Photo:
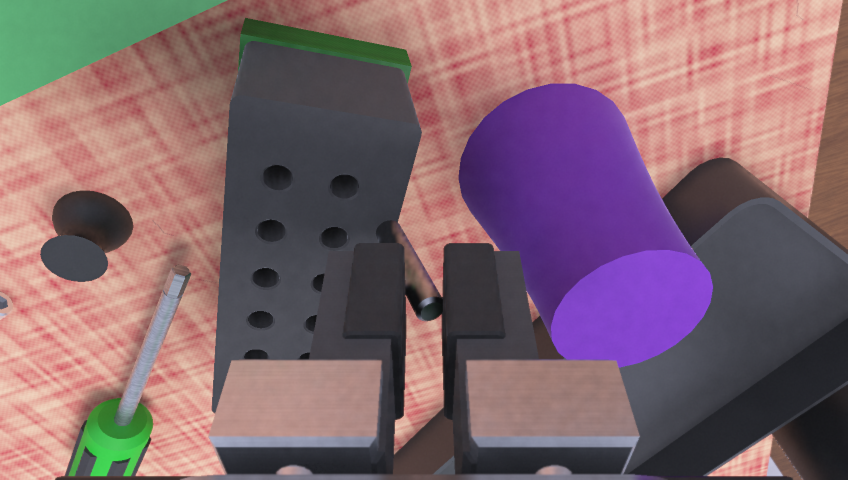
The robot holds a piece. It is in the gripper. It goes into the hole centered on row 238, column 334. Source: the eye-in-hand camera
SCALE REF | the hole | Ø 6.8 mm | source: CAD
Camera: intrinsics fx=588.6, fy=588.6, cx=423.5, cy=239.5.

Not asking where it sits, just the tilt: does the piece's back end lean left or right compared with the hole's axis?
Right
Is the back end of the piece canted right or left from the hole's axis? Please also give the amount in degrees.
11.2° right
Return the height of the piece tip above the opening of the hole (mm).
2
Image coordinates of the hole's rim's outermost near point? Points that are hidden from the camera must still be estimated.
[332, 228]
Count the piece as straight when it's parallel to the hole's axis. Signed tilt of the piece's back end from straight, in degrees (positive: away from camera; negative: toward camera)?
-3.1°
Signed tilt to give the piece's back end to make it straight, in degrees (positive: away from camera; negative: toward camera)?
+3.1°
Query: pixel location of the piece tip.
[387, 229]
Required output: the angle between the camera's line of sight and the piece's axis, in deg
36.7
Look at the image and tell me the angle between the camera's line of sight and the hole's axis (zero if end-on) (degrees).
37.7
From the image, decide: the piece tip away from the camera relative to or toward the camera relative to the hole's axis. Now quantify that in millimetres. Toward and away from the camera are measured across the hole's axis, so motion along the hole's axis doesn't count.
3 mm toward
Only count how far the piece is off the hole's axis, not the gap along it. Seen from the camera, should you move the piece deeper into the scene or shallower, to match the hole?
Deeper
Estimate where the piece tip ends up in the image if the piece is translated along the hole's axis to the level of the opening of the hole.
[386, 223]
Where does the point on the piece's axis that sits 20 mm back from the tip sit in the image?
[413, 277]
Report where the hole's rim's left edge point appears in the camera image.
[320, 240]
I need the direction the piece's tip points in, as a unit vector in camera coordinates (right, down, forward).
[-0.33, -0.54, 0.77]
